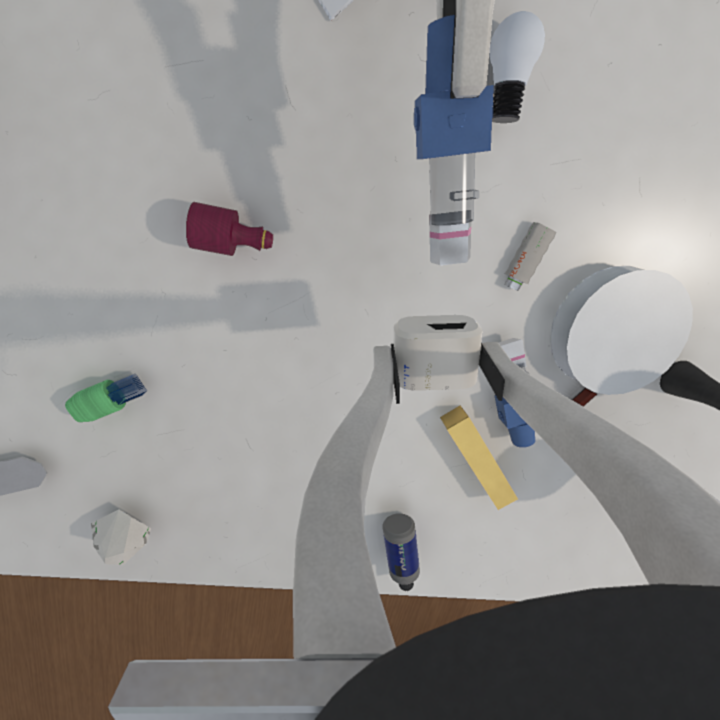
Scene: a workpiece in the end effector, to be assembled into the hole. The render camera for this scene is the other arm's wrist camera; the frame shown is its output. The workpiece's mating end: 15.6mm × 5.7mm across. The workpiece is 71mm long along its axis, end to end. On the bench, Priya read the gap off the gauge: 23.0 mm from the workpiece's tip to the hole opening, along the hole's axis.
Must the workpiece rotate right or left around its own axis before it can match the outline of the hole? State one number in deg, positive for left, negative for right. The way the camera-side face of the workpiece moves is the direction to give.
2

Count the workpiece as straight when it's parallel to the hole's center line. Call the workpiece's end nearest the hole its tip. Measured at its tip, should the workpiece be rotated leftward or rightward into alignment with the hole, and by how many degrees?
Leftward, 4°

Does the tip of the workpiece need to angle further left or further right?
Further left

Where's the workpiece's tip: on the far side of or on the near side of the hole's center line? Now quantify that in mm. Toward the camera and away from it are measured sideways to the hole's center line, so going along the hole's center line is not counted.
8 mm to the far side

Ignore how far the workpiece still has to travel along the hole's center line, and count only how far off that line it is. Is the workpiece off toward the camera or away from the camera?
away from the camera

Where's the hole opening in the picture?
(447, 326)

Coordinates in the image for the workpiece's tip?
(452, 262)

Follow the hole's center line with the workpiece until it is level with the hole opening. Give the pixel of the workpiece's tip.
(448, 318)
